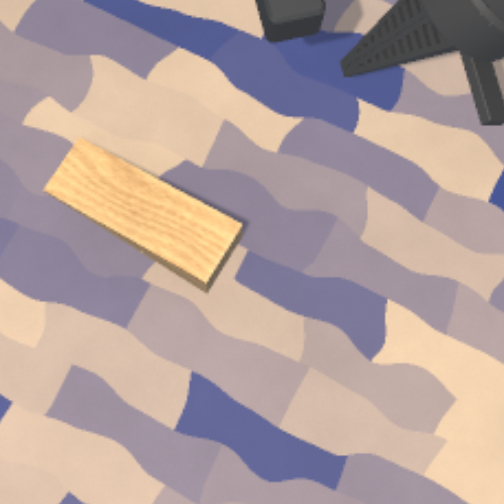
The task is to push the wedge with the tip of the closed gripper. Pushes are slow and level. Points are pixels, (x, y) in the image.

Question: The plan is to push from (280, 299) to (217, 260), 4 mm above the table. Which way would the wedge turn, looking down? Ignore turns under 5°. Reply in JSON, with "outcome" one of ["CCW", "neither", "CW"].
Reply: {"outcome": "neither"}
